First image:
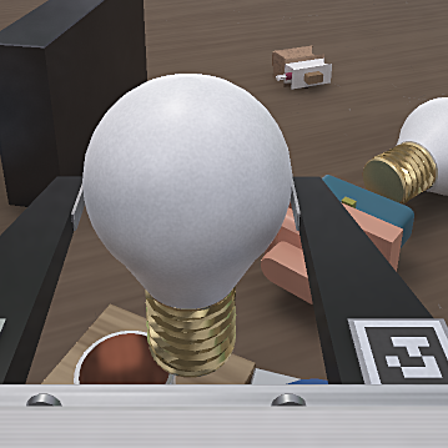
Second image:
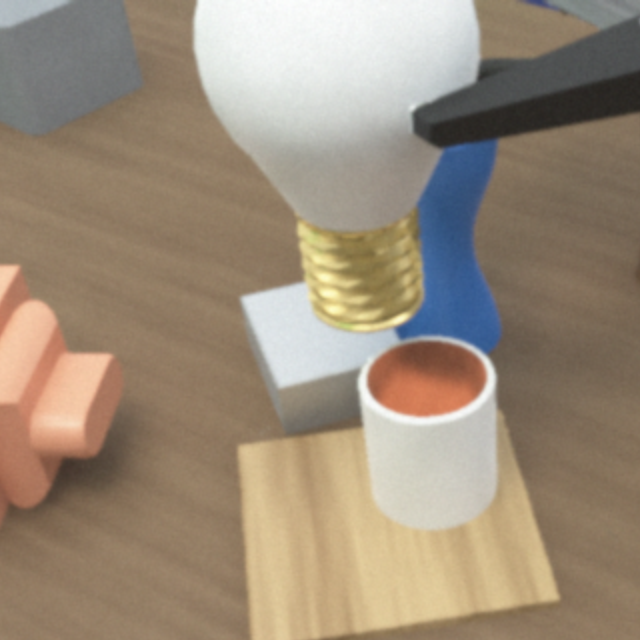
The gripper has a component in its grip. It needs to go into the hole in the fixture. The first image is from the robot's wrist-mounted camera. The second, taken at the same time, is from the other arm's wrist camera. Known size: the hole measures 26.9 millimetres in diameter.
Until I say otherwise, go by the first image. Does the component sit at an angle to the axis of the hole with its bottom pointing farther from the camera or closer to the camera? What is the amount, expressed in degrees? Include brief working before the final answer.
If it were straight, the component would be seen about 42° from end-on
It's seen about 42° from end-on
Its top leans 42 - 42 = 0°
=> 0°

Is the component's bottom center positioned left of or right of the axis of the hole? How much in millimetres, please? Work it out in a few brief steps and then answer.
Bottom at [191, 342], hole at [124, 369]
Gap along the axis ≈ 9.7 mm
Pushed straight in, it lands at [192, 365]
Its miss has a component of 67.7 px right
Scale that way ≈ 3.37 px/mm
Offset = 67.7 / 3.37 = 20.1 mm
=> Right, 20.1 mm
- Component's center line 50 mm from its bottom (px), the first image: [188, 200]
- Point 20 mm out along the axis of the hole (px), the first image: [120, 319]
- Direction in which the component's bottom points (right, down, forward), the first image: [0.00, 0.92, 0.40]
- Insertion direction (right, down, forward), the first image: [0.00, 0.92, 0.40]
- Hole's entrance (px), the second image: [426, 377]
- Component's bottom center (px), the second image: [367, 300]
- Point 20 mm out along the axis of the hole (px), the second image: [421, 302]
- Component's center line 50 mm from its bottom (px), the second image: [343, 85]
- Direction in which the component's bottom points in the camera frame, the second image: [0.01, 0.70, 0.71]
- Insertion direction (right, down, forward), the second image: [0.01, 0.70, 0.71]
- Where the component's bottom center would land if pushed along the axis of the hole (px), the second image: [371, 336]
